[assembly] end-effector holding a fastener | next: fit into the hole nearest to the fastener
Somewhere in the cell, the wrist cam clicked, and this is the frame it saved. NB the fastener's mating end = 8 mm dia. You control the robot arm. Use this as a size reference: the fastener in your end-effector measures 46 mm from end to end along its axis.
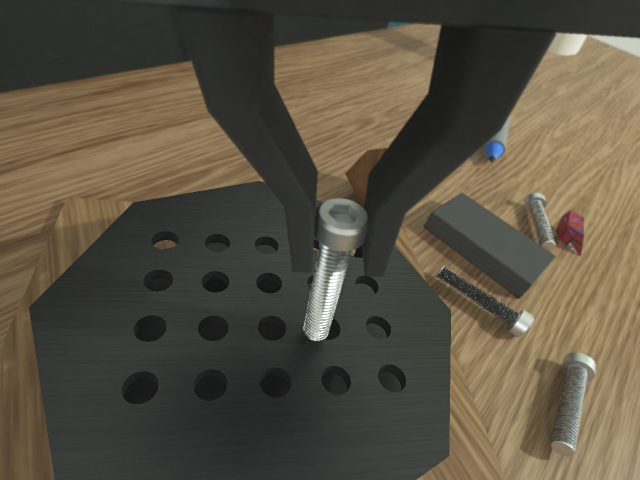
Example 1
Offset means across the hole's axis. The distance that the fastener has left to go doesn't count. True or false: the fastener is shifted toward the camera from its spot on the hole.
True
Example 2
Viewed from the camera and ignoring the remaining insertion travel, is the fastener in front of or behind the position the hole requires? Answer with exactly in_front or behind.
in_front
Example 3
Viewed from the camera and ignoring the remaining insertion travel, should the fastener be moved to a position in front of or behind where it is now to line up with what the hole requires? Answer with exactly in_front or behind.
behind
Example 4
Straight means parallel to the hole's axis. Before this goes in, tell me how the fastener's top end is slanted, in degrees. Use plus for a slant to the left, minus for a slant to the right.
+4°
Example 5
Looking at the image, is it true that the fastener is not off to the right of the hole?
Yes
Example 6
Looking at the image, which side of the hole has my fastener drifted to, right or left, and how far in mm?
Left, 2.9 mm
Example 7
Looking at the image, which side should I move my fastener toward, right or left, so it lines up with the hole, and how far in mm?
Right, 2.9 mm
